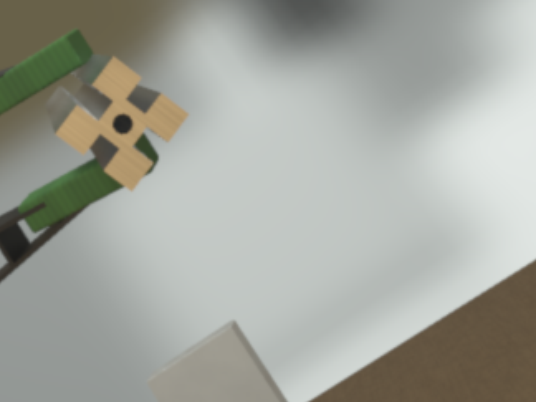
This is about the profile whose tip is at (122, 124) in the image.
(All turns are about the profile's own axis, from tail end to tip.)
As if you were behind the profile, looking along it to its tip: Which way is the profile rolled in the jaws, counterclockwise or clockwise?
clockwise
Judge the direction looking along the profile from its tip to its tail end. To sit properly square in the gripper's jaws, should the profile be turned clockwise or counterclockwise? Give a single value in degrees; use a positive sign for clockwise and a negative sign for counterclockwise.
20
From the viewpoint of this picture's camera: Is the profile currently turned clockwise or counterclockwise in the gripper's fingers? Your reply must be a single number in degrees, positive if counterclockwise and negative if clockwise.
20
